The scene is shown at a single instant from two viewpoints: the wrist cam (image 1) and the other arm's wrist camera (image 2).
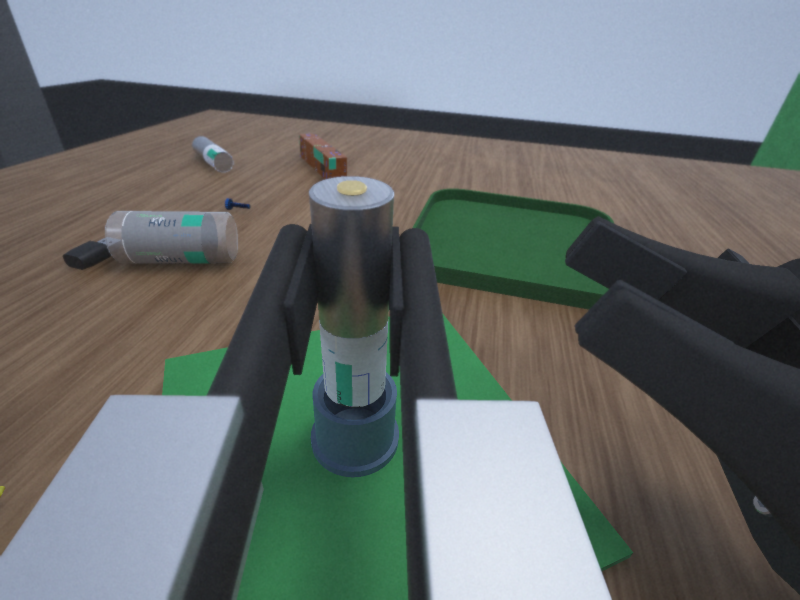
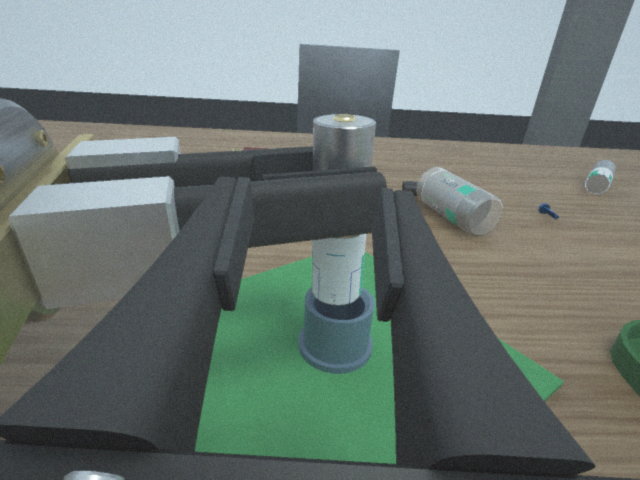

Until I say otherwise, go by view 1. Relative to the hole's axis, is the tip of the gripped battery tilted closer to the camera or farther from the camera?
farther
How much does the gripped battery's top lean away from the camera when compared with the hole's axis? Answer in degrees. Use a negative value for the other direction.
-2.3
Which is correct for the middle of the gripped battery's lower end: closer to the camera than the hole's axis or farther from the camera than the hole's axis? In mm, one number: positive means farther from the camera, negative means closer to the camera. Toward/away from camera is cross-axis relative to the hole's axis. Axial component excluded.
-2.0
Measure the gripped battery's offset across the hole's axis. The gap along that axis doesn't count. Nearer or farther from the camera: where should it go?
farther
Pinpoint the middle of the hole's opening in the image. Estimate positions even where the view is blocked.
(355, 391)
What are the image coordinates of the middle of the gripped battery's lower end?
(355, 383)
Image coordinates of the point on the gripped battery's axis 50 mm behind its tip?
(353, 259)
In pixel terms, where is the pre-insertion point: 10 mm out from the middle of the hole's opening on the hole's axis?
(355, 370)
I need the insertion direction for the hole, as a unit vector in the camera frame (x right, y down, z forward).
[-0.05, 0.83, 0.56]
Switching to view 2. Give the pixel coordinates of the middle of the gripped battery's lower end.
(336, 289)
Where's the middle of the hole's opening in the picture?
(339, 299)
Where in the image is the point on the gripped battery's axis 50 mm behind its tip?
(341, 176)
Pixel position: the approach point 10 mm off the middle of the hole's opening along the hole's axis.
(341, 280)
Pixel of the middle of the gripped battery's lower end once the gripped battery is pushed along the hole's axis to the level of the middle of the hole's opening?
(335, 300)
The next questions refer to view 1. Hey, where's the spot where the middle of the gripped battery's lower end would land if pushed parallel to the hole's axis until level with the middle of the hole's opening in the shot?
(355, 395)
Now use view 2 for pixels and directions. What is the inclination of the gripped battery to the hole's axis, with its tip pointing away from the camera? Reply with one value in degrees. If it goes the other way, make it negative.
0.5
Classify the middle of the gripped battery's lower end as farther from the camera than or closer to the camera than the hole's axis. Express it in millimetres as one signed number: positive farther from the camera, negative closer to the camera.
-0.8
